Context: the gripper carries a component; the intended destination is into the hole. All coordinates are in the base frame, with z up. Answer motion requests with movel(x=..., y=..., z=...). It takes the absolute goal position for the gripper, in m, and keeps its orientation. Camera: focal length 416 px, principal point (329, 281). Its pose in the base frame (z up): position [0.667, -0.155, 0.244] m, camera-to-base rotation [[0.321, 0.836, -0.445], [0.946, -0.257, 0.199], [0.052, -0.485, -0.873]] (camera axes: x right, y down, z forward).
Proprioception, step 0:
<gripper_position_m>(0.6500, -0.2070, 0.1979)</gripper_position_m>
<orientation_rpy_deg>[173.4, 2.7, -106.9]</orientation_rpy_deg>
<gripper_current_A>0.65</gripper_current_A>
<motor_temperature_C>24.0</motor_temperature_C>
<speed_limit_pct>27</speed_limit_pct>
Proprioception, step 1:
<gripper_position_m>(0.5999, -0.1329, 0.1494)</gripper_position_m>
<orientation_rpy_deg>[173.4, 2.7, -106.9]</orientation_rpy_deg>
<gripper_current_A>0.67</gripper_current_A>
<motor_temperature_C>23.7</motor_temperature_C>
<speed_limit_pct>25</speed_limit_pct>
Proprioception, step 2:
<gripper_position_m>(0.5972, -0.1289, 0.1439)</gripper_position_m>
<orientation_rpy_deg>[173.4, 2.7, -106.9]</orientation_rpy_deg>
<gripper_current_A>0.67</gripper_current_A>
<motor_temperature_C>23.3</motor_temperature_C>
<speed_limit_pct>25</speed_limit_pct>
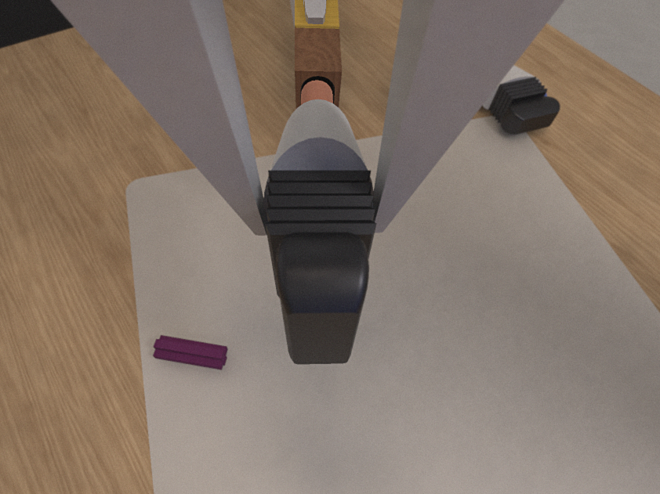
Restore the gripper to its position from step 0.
movel(x=0.6500, y=-0.2070, z=0.1979)
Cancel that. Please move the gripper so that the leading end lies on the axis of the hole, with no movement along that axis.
movel(x=0.5962, y=-0.1278, z=0.1334)
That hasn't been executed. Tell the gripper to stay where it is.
movel(x=0.5972, y=-0.1289, z=0.1439)
